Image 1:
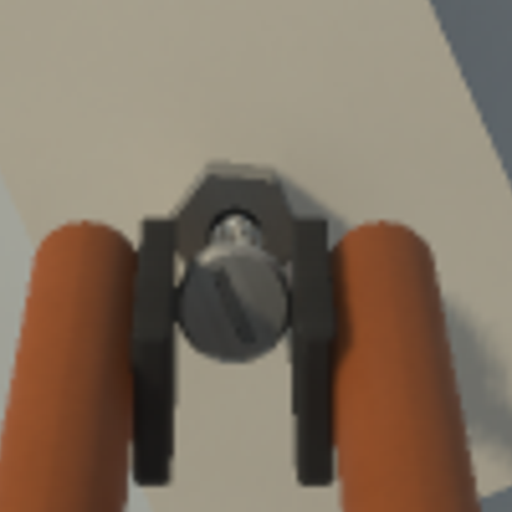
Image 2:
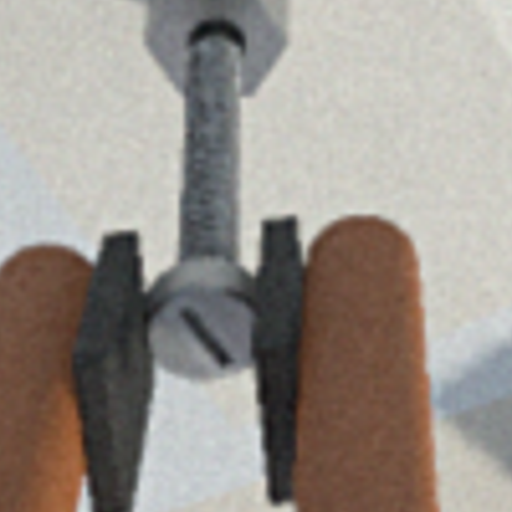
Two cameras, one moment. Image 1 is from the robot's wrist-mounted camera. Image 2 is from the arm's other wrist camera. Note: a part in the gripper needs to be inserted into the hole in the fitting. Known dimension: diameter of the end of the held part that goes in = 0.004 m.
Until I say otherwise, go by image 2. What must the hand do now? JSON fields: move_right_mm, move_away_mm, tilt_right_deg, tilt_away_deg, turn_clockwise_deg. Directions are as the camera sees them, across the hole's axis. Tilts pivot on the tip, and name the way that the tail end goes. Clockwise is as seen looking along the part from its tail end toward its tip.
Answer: {"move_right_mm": 0.1, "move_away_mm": 0.1, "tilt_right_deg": 0, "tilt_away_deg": 0, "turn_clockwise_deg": 0}

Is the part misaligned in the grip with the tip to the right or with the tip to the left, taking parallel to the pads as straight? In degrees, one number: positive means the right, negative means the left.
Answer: 0

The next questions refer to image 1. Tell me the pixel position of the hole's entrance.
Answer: (235, 236)

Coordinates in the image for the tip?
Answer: (236, 242)

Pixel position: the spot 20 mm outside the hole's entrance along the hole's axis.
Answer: (235, 275)

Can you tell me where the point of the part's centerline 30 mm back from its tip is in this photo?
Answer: (233, 304)

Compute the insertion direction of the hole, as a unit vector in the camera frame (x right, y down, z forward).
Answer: [0.00, -0.04, 1.00]

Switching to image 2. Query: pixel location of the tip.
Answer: (214, 59)

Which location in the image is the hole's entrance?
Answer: (216, 43)

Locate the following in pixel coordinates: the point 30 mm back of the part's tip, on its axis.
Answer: (206, 329)

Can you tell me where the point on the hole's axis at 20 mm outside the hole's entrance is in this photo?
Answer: (209, 208)

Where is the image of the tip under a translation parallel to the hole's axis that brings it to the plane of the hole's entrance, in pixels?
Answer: (215, 42)

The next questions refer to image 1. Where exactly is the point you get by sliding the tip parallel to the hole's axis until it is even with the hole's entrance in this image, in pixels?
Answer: (236, 237)

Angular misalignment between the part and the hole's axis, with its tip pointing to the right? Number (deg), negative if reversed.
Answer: 0
